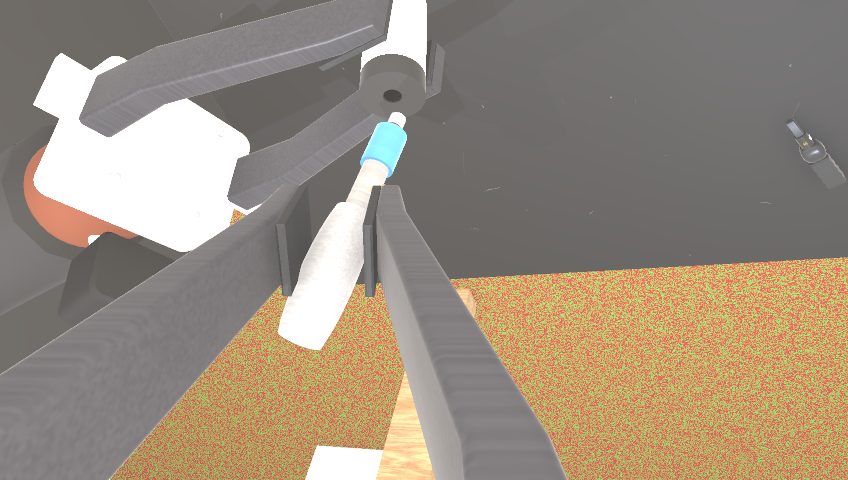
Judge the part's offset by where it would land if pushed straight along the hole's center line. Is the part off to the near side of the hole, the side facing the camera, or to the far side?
near

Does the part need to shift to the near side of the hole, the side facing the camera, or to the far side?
far

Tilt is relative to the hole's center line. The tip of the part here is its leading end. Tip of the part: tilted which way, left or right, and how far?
18° to the right

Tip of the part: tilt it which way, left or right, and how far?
18° to the left

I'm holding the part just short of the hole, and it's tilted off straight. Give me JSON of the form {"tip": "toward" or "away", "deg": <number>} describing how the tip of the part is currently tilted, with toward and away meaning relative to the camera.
{"tip": "toward", "deg": 2}

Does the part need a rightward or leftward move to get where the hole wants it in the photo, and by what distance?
Leftward, 1.9 mm

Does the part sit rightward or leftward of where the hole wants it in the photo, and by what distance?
Rightward, 1.9 mm
